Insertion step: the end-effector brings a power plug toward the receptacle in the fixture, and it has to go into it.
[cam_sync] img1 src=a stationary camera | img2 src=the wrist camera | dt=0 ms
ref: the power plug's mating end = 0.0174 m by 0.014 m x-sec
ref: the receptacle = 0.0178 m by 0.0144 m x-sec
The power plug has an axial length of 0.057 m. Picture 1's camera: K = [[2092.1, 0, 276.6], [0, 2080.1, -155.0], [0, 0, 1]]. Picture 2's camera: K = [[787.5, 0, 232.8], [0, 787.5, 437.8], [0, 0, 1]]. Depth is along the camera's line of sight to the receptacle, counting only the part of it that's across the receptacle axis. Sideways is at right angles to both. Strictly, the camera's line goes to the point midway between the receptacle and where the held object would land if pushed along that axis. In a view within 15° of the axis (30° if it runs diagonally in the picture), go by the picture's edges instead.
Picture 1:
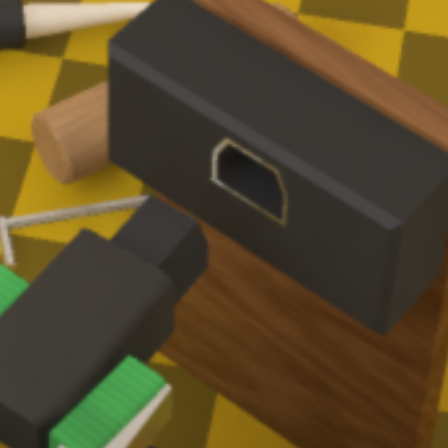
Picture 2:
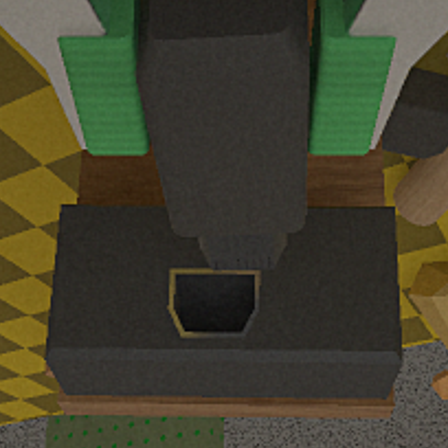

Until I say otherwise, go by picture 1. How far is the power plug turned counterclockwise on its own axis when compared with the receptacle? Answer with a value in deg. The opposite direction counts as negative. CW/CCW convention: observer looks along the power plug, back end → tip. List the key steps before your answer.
Across its tip, its midline runs from (141, 208) to (208, 246)
Matched to the receptacle, that would run from (141, 208) to (208, 247)
So it's rolled about 1° counterclockwise
Answer: 1
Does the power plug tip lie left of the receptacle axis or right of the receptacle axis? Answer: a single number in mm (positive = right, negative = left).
-3.9
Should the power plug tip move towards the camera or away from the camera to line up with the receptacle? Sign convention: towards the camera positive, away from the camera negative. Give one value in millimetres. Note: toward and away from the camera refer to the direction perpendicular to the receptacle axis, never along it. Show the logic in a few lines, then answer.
Picture 1: tip at (175, 227), receptacle at (250, 178)
Picture 2: tip at (243, 240), receptacle at (214, 302)
Let g be the gap along the axis, d the offset away from picture 1's camera, and s the offset to the right in picture 1
s ≈ -3.9 mm
In picture 1 it looks 18.4 mm out along the axis: 0.85 g + 0.52 d = 18.4
In picture 2 it looks 6.9 mm across the axis (right is positive): 0.51 d - 0.86 s = 6.9
Solving: g = 17.4 mm, d = 7.0 mm
Answer: 7.0
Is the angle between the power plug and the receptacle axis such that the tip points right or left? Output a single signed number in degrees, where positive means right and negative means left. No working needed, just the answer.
-3
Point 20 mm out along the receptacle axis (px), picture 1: (191, 237)
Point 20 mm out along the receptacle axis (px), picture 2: (209, 253)
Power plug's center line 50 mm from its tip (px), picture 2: (223, 37)
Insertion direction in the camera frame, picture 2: [0.02, 0.32, 0.95]
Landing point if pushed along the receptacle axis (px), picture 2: (243, 283)
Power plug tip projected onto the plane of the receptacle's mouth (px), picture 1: (225, 178)
